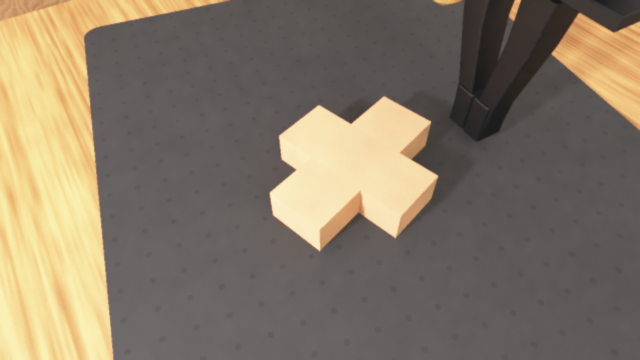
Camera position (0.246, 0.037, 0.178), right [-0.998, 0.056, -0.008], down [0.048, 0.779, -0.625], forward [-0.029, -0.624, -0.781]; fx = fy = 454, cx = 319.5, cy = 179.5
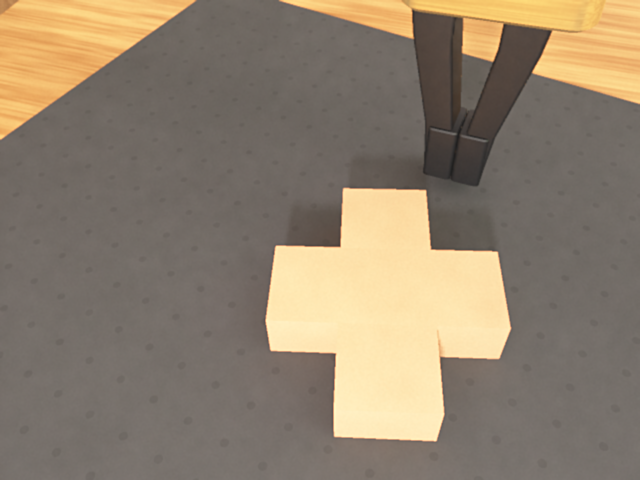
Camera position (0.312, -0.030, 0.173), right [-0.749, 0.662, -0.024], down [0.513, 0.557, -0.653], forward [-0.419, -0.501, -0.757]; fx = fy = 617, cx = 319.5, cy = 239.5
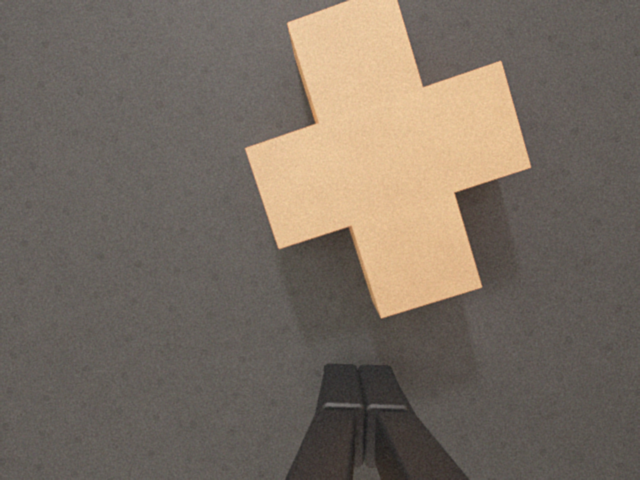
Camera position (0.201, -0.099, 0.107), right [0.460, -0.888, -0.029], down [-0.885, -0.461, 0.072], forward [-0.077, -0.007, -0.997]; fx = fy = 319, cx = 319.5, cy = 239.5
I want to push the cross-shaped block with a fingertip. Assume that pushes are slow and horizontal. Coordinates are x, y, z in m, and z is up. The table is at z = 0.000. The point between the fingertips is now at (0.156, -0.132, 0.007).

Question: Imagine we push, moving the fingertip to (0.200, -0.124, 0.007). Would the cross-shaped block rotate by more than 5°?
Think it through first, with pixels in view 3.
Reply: The push goes from (357, 388) to (399, 258).
In view 3, it goes mostly up.
The center of mass is at (381, 163).
The push's line passes right of the center of mass.
Pushing up, right of the center of mass, turns it counterclockwise.
Answer: Yes
